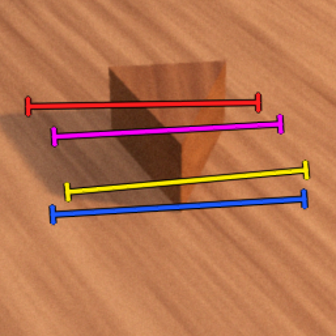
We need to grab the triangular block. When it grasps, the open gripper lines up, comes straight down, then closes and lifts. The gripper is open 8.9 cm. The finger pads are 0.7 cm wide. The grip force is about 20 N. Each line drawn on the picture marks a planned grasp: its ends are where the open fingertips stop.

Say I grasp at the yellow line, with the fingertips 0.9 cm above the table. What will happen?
It's held firmly, and lifts cleanly.
